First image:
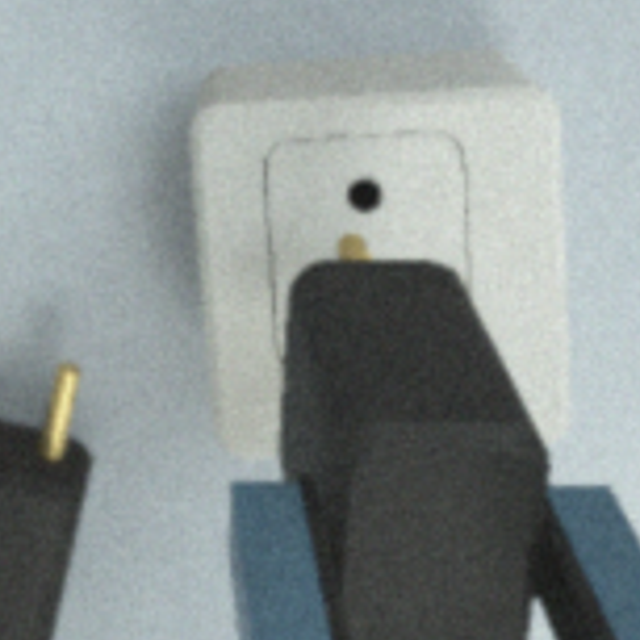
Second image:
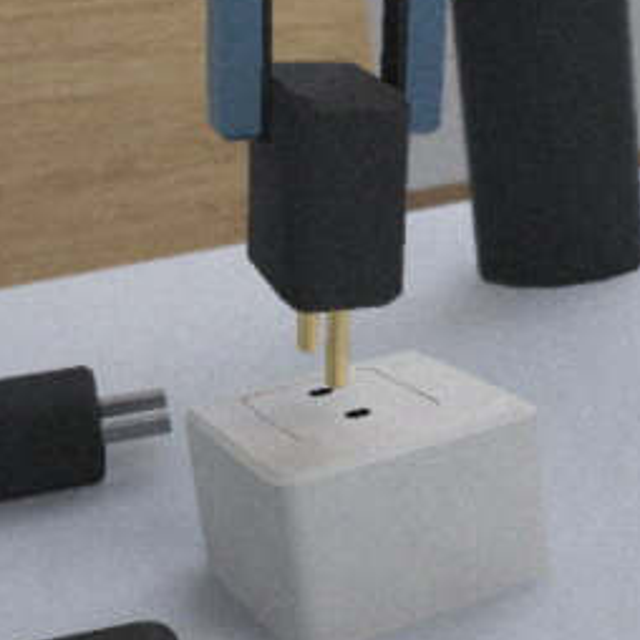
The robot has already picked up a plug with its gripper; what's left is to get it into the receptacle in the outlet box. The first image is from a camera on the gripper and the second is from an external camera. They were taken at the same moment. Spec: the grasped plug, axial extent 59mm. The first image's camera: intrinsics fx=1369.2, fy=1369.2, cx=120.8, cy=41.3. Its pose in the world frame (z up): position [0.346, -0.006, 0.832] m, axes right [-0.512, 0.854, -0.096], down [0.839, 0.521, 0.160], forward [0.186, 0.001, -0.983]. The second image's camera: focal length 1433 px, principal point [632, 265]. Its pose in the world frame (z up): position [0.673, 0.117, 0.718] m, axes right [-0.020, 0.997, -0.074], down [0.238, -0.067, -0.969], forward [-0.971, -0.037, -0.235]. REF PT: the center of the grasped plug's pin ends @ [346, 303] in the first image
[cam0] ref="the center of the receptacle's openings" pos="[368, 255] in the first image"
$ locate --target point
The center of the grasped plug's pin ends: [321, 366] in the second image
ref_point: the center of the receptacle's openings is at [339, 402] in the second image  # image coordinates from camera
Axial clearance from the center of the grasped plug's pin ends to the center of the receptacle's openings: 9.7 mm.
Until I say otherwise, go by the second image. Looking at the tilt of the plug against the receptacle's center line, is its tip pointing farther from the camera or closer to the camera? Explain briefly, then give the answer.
If it were straight, the plug would be seen about 74° from end-on
It's seen about 67° from end-on
Its rear end leans 74 - 67 = 7° closer to the camera, so its tip points farther from the camera
Final answer: Farther

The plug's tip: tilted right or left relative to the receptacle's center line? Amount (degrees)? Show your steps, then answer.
Tip at [321, 366]
50 mm back along its center line: [327, 124]
If it were straight, that would be at [289, 119]
The difference has a component of 36.8 px right
At about 5.34 px/mm, that's 36.8 / 5.34 = 6.9 mm
Its rear end leans asin(6.9 / 50) = 8° that way, so its tip points left
Final answer: Left, 8°

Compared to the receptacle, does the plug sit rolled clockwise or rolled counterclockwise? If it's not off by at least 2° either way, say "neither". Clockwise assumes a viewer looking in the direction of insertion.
Clockwise

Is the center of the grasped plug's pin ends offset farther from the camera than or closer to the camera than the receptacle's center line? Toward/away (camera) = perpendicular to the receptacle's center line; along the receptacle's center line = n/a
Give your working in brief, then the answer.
The second image: tip at [321, 366], receptacle at [339, 402]
The first image: tip at [346, 303], receptacle at [368, 255]
Let g be the gap along the axis, d the offset away from the second image's camera, and s the offset to the right in the second image
s ≈ -2.5 mm
In the second image it looks 7.6 mm out along the axis: 0.95 g + 0.31 d = 7.6
In the first image it looks 6.1 mm out along the axis: 0.32 g - 0.81 d + 0.5 s = 6.1
Solving: g = 9.7 mm, d = -5.2 mm
Final answer: Closer

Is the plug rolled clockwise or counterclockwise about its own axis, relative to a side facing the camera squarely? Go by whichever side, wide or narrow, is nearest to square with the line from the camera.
Counterclockwise
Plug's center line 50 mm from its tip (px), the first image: [417, 520]
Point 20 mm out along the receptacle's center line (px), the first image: [380, 299]
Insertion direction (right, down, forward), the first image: [0.10, -0.16, 0.98]
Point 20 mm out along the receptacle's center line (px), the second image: [326, 309]
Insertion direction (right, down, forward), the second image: [0.07, 0.97, 0.24]
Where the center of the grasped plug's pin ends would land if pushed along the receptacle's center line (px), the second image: [327, 412]
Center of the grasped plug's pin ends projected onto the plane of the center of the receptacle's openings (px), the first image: [342, 281]

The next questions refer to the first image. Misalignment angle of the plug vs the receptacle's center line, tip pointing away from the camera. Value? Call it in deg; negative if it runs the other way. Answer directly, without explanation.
-10

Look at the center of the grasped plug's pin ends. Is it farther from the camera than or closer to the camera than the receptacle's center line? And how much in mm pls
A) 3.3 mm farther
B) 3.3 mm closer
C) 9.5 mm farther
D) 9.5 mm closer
A
